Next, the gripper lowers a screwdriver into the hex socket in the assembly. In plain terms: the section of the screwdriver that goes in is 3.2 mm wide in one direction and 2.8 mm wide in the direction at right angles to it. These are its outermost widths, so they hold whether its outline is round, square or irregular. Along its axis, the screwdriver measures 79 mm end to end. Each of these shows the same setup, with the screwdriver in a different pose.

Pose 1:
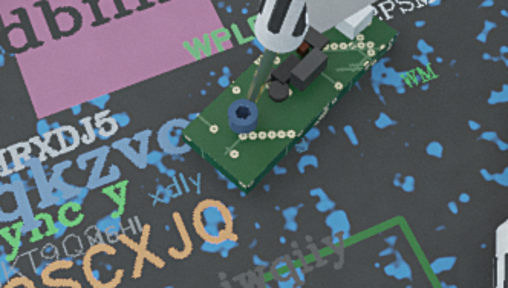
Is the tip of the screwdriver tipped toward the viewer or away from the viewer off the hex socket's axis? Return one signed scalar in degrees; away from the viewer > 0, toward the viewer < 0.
3
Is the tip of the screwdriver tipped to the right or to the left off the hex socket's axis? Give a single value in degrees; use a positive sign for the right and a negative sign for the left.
-10
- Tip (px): x=252, y=97

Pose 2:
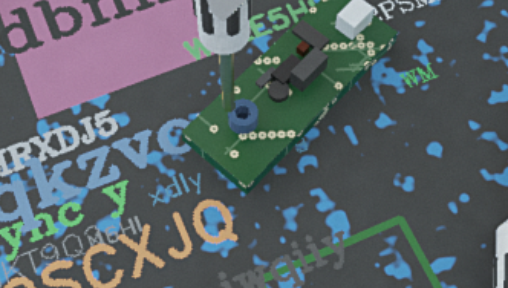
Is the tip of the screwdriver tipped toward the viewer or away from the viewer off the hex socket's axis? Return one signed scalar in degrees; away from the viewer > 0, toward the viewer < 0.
0
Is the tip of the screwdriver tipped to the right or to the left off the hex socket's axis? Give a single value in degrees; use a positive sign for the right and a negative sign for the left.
0
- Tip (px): x=229, y=107

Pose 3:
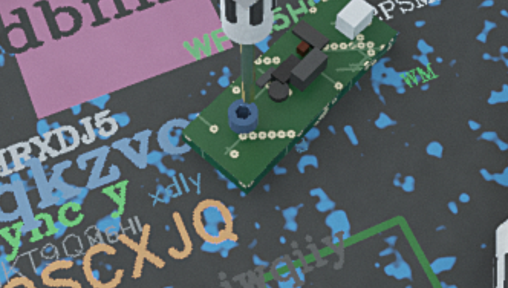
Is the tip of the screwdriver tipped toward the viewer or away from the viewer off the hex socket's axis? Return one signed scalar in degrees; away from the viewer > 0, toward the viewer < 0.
0
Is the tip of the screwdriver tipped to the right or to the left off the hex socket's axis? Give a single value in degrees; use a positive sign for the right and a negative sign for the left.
0
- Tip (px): x=248, y=99
